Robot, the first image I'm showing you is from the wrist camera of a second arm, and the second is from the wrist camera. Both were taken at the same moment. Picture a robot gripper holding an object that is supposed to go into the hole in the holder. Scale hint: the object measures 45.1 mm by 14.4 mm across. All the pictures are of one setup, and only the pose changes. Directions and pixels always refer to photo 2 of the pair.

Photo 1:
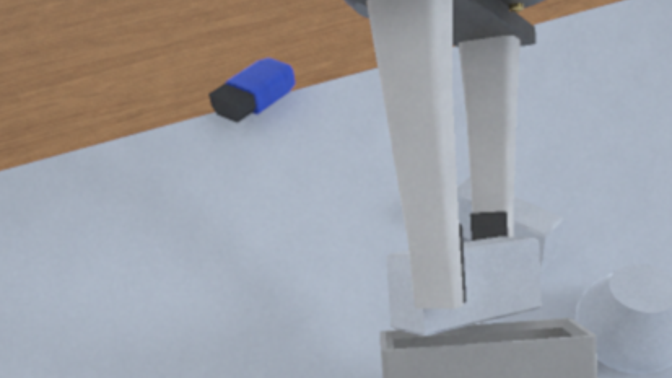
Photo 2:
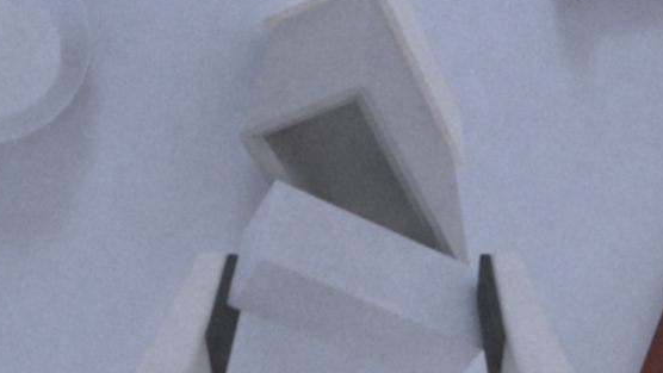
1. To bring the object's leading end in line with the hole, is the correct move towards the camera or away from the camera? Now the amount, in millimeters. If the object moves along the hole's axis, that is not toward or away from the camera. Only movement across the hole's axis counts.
4 mm towards

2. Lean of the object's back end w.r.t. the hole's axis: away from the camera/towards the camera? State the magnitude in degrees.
0°

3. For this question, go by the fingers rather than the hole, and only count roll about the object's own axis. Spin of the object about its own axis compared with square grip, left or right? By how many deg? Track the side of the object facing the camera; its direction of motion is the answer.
30° right

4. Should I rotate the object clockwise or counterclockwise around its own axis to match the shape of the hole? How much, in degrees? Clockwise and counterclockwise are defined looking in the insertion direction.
36° clockwise

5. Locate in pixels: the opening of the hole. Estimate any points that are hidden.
x=364, y=221

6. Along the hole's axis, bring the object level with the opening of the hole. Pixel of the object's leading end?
x=363, y=234

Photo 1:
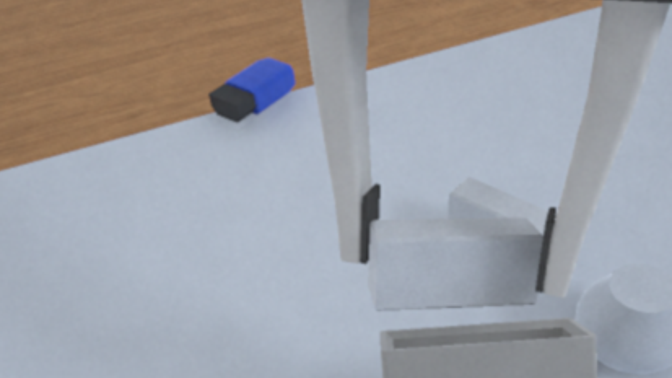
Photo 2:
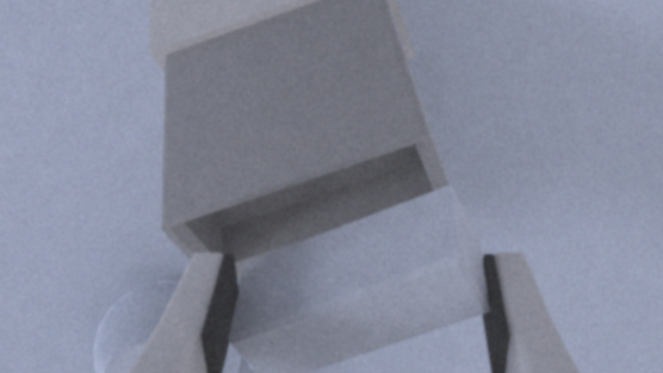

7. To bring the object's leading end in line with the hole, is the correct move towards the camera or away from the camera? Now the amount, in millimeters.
2 mm away

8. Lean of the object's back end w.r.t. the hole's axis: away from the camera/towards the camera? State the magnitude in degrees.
17° towards

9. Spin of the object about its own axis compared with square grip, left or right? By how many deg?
26° left

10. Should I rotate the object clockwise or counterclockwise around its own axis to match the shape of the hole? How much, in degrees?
8° clockwise

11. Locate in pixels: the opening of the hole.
x=314, y=215

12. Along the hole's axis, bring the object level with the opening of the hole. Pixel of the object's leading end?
x=351, y=204
